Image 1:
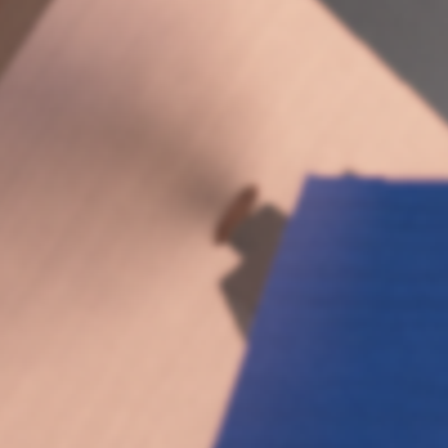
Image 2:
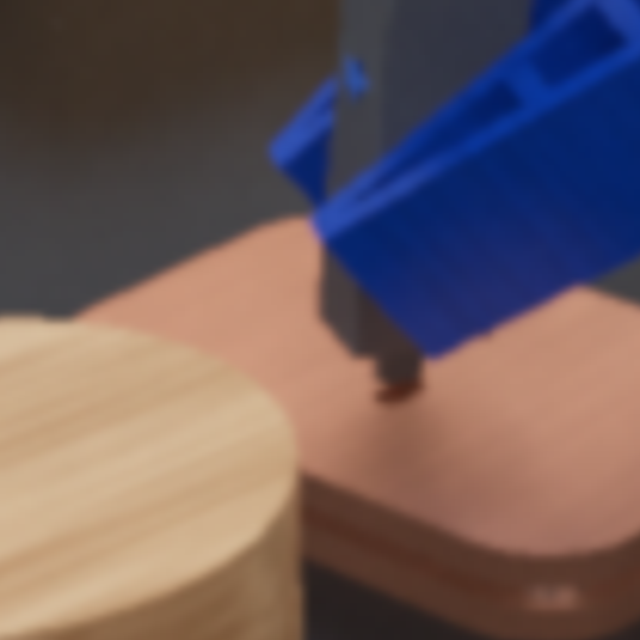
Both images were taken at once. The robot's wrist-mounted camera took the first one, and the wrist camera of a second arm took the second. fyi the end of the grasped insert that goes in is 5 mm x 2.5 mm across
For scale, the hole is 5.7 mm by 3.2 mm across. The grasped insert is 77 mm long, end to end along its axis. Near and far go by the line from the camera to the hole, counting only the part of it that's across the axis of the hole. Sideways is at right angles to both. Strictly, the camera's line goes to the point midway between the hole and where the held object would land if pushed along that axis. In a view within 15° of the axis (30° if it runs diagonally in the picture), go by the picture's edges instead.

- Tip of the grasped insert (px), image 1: [251, 225]
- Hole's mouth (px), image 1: [236, 215]
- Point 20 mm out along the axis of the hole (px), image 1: [438, 355]
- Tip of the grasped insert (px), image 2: [397, 375]
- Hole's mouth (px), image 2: [400, 390]
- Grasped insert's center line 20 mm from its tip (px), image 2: [418, 178]
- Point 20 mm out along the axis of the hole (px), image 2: [400, 187]
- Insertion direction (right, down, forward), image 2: [-0.01, 0.92, 0.38]
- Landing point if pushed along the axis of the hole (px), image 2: [397, 389]
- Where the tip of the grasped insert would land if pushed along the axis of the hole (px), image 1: [237, 216]
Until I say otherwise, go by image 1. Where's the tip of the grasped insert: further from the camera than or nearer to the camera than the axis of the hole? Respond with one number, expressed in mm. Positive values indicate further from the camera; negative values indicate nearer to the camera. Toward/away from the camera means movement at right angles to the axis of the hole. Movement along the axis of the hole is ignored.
0.3
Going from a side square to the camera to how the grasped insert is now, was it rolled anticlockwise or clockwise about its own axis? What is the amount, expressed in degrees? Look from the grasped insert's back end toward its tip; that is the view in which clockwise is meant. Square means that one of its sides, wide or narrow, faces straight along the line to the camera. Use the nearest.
Can't tell exactly from this view: probably between 30° clockwise and 1° anticlockwise. A closer look or another angle would help.
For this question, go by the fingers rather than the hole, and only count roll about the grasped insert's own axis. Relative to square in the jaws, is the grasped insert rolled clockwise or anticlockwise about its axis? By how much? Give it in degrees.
Can't tell exactly from this view: somewhere between 7° clockwise and 24° anticlockwise. I'd look again from closer, or from another side.
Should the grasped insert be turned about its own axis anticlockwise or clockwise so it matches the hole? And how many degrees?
Can't tell exactly from this view: somewhere between 2° clockwise and 29° anticlockwise. I'd look again from closer, or from another side.
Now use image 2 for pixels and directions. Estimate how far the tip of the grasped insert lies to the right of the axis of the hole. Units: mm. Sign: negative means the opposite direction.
-0.2
